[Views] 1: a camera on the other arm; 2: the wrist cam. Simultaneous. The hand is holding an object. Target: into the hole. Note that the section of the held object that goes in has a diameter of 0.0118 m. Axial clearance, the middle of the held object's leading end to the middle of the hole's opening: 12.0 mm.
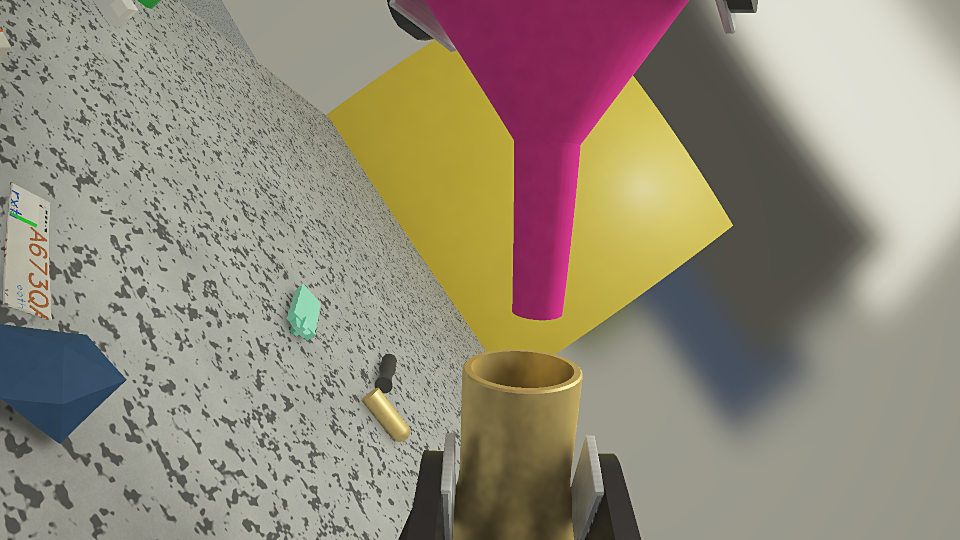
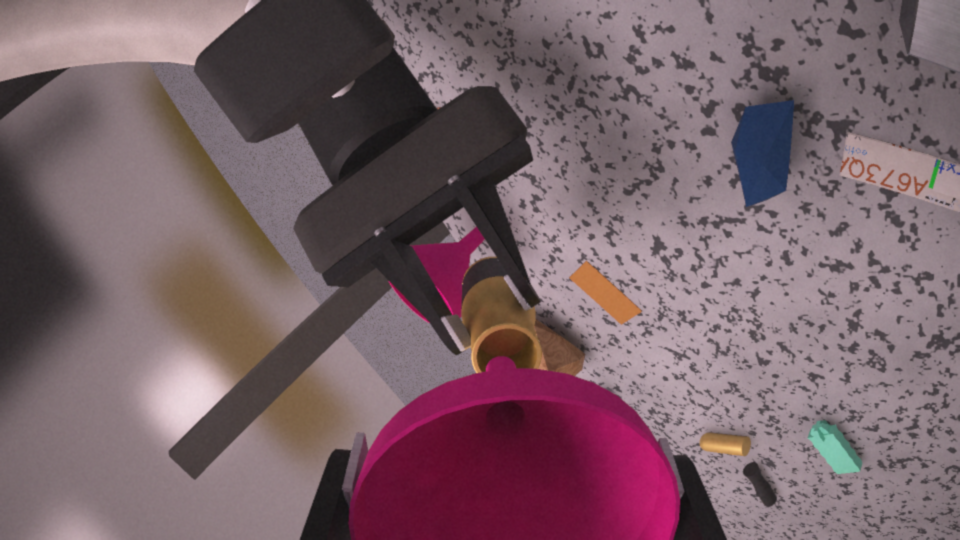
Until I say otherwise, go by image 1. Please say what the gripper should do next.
Swing the object's tail end 3 degrees away from the camera, pivoting on its tip. Then guide it straight in.
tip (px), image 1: (537, 312)
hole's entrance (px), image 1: (522, 367)
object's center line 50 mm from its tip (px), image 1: (551, 40)
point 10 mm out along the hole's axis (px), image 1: (525, 319)
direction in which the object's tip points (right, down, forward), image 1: [-0.04, 0.98, 0.22]
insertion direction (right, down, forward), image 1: [-0.04, 0.99, 0.16]
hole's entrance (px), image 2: (507, 356)
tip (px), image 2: (501, 370)
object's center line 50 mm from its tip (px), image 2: (509, 459)
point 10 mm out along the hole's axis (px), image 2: (509, 369)
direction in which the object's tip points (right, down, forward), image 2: [0.00, -0.21, 0.98]
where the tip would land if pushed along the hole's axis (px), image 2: (498, 354)
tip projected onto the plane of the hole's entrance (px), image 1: (533, 372)
